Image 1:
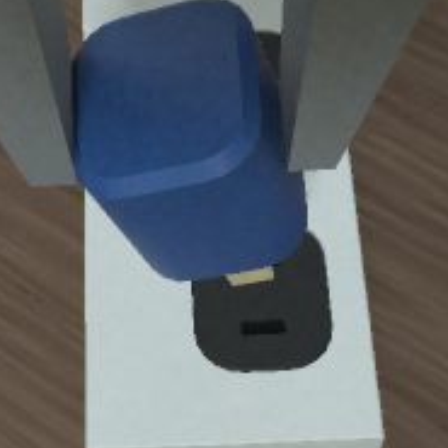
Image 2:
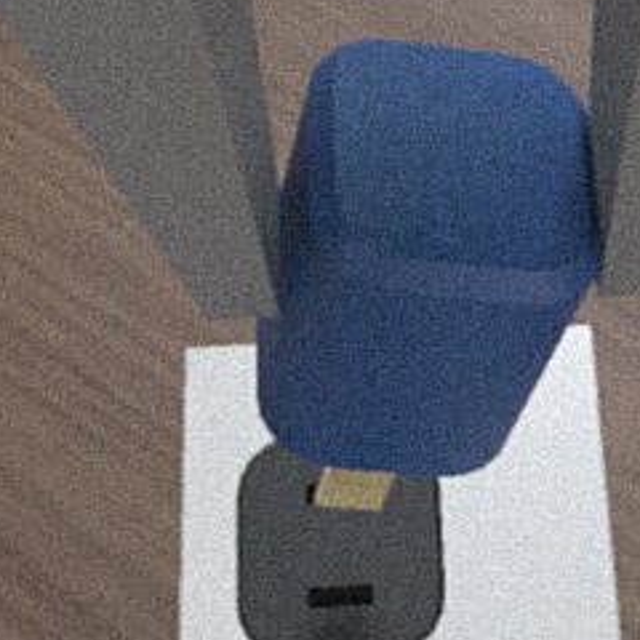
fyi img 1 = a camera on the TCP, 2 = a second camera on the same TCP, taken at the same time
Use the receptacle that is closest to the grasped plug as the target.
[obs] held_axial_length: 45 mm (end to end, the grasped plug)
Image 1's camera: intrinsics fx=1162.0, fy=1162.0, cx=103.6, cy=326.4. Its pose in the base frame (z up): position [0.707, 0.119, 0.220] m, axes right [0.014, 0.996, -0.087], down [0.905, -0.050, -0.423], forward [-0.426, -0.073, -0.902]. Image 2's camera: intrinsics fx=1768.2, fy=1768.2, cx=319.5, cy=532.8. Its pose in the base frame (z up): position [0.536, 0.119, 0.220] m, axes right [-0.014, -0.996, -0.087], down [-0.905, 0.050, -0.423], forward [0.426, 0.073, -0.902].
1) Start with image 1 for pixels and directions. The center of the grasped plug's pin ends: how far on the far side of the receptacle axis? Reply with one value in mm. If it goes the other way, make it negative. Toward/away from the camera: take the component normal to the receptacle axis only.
-1
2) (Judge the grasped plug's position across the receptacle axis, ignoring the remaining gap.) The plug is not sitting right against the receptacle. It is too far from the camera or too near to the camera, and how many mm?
Too near to the camera, by 1 mm.
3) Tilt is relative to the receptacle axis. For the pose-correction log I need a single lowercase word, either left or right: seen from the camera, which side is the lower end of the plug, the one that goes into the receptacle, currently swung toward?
right
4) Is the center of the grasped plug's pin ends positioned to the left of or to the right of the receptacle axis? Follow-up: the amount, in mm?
Left, 2 mm
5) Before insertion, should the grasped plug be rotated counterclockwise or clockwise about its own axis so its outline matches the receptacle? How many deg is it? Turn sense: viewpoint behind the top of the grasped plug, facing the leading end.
0°
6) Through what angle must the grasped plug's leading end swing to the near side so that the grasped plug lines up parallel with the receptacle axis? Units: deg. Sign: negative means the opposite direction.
+6
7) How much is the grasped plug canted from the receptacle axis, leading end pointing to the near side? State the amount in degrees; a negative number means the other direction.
-6
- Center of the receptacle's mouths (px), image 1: [260, 293]
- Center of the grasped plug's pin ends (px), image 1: [250, 241]
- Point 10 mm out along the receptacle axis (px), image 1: [262, 265]
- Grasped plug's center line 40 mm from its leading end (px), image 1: [170, 110]
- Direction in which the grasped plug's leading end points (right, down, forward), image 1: [0.36, 0.34, 0.87]
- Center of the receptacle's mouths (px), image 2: [338, 543]
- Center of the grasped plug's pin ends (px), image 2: [345, 448]
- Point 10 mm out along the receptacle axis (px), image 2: [331, 504]
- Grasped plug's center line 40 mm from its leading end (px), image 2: [444, 195]
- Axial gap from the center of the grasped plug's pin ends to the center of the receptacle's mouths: 20 mm
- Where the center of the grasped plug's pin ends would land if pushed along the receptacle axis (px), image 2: [359, 533]
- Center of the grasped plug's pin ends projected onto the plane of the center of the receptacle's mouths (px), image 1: [247, 299]
